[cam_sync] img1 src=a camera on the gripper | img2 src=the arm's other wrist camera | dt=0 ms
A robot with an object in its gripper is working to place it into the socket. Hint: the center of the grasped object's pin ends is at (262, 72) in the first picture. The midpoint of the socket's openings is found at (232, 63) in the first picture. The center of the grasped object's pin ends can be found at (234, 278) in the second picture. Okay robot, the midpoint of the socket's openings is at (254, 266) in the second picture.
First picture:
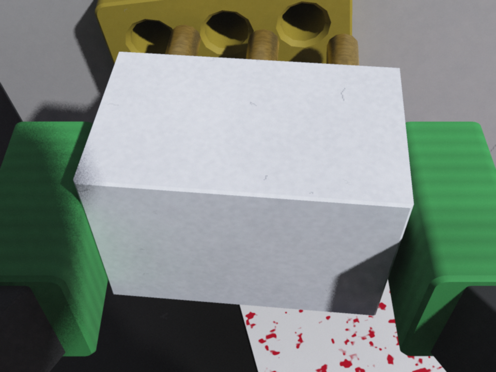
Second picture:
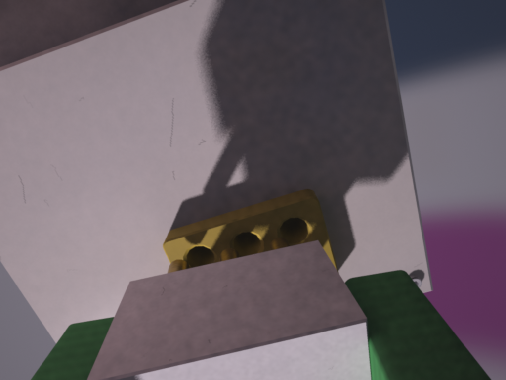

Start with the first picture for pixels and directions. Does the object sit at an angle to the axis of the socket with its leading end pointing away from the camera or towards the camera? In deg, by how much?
0°
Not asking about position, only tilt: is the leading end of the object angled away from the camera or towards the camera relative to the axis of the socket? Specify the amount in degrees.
0°
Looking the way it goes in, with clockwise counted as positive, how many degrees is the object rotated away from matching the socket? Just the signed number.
+7
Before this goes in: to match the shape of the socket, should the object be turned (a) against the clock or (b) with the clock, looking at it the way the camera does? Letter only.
a
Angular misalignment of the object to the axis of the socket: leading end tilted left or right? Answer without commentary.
right
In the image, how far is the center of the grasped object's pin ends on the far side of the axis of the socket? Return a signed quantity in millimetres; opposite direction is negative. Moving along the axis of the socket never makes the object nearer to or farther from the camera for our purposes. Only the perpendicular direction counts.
-0.6
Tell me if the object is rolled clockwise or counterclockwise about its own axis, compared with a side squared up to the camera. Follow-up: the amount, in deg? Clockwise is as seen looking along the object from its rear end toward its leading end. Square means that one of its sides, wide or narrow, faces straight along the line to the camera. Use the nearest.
counterclockwise, 4°
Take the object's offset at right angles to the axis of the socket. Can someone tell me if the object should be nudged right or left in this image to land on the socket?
It should be nudged left.
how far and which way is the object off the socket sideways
4.9 mm right
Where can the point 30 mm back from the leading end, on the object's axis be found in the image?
(245, 224)
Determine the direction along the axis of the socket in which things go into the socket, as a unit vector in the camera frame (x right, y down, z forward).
[0.00, -0.77, 0.64]
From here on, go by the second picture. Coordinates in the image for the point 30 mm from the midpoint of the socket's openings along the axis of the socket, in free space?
(257, 369)
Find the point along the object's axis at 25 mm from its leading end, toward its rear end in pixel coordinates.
(242, 362)
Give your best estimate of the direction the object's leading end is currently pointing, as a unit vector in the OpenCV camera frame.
[-0.10, -0.31, 0.94]
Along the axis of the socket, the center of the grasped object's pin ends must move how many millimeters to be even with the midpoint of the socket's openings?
2.9 mm
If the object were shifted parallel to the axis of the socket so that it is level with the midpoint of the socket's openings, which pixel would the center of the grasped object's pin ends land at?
(235, 271)
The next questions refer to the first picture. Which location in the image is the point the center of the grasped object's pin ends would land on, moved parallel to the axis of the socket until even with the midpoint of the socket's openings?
(262, 61)
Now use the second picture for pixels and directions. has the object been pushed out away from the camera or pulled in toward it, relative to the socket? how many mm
pushed out away from the camera, 1.6 mm
